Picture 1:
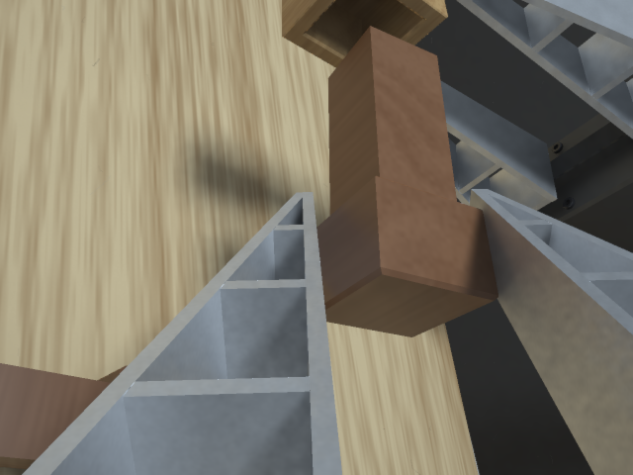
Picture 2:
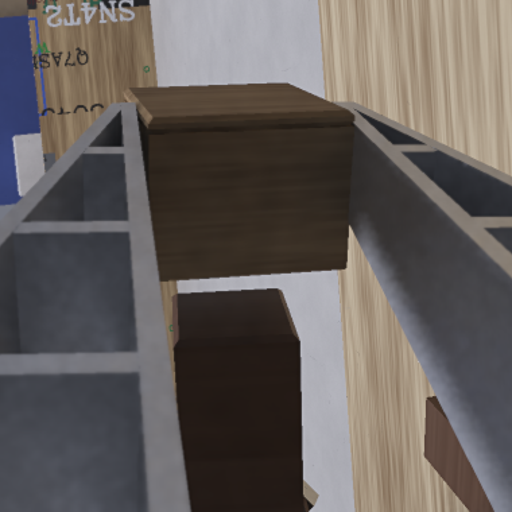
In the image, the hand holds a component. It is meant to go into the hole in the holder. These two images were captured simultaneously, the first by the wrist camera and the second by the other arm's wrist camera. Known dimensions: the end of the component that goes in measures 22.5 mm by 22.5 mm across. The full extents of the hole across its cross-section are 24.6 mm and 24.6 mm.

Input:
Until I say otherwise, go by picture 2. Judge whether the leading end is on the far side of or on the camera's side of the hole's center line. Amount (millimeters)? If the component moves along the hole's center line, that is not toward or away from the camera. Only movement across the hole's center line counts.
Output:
5 mm to the camera's side
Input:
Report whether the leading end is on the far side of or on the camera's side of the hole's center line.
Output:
Camera's side
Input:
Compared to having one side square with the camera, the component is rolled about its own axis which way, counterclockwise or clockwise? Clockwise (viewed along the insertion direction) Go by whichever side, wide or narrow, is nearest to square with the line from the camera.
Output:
Clockwise
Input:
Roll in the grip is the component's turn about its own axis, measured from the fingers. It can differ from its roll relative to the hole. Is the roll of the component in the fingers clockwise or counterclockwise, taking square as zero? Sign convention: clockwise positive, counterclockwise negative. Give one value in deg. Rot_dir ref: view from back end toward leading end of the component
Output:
28
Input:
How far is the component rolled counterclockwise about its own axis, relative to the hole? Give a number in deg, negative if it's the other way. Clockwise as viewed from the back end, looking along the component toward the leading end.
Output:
9
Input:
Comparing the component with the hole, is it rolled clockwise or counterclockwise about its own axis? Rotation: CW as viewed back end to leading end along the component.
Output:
Counterclockwise
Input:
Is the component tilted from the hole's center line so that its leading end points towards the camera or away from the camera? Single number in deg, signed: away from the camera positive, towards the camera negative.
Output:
-1
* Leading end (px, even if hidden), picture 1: (381, 64)
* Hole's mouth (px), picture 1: (363, 27)
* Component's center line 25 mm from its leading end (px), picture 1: (386, 133)
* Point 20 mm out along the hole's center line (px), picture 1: (369, 76)
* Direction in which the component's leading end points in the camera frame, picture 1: [0.00, -0.88, 0.48]
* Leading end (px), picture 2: (231, 312)
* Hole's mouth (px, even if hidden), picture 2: (226, 243)
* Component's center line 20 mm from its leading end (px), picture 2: (235, 405)
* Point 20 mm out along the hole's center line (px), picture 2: (224, 337)
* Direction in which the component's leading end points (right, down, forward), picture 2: [-0.07, -0.96, -0.25]
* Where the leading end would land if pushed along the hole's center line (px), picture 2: (232, 252)
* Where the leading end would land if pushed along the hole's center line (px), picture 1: (377, 35)
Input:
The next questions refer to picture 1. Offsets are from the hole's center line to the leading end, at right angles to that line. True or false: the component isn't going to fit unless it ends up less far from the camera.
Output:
True
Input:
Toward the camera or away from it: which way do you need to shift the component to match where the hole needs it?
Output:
Toward
